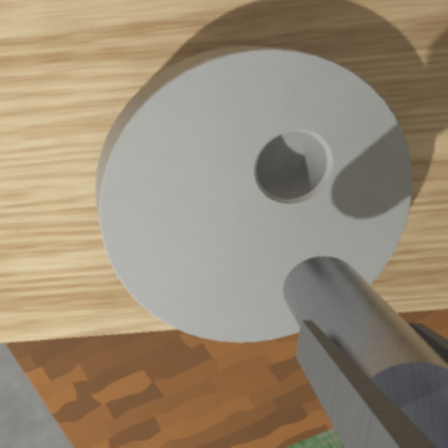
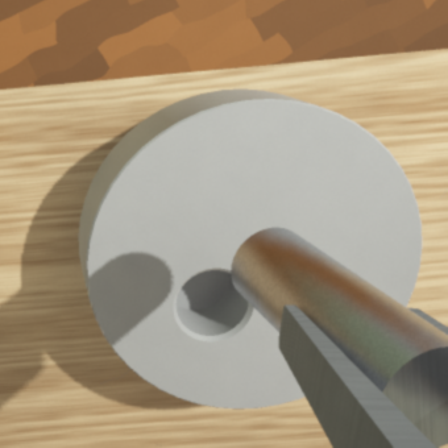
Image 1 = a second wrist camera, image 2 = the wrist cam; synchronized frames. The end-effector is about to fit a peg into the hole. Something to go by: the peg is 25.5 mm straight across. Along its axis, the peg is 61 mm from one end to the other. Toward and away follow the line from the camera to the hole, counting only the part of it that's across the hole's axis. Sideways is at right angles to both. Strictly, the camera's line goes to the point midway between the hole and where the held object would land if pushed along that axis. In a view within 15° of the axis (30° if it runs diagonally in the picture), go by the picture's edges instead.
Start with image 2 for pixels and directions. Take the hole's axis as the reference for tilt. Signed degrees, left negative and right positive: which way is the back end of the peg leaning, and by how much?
+5°

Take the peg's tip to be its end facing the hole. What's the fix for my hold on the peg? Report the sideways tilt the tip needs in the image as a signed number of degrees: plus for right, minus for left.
5°

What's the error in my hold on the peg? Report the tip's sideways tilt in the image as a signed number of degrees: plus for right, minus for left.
-5°

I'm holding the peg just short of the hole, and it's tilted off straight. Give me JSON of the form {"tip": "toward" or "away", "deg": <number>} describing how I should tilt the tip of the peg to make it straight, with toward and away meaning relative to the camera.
{"tip": "away", "deg": 6}

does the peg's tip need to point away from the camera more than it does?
yes

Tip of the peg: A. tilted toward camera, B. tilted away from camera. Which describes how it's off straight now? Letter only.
A

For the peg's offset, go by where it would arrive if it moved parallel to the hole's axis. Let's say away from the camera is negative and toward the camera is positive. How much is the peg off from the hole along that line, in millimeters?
+25.3 mm

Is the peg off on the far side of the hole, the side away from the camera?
No

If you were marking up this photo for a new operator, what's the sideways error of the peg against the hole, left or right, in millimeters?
Right, 23.5 mm
